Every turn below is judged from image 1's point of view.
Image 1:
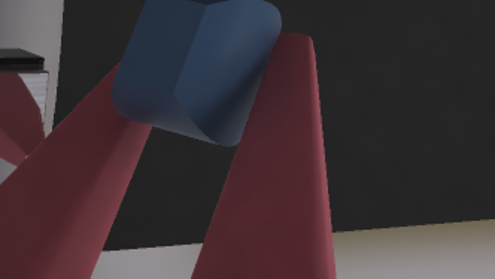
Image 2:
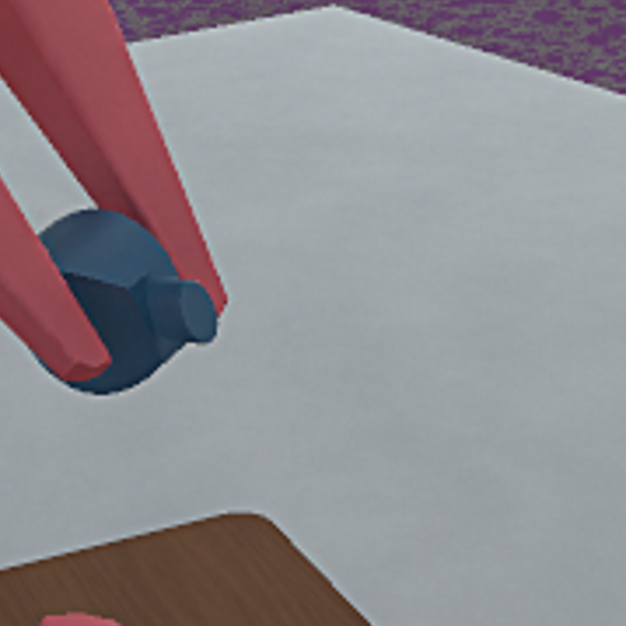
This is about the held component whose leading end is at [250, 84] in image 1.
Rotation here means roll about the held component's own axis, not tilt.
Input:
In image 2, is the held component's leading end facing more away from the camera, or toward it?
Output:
Toward

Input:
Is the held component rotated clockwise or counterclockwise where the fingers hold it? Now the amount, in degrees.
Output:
Clockwise, 17 degrees
